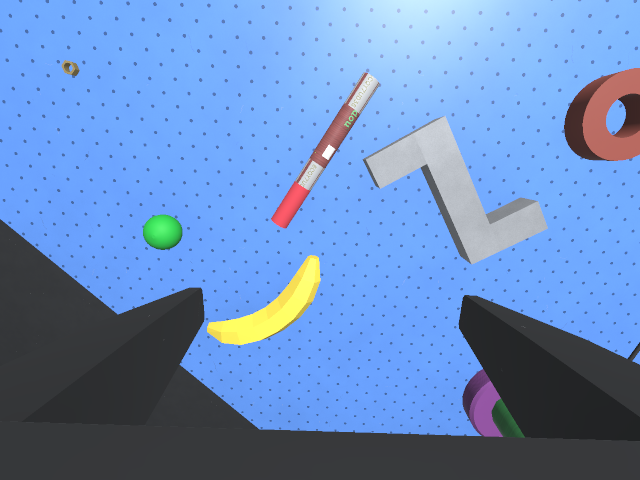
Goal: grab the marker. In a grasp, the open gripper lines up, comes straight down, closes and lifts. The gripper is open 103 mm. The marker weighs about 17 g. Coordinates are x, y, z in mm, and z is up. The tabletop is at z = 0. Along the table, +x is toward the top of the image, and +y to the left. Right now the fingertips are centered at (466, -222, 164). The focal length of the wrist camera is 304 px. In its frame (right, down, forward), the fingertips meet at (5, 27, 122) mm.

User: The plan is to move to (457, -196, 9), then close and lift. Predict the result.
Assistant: A finger catches its edge, and pushes it aside.

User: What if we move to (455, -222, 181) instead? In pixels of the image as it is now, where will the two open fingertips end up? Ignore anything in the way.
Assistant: (187, 354) and (478, 363)

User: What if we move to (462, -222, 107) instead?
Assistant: (241, 263) and (417, 268)
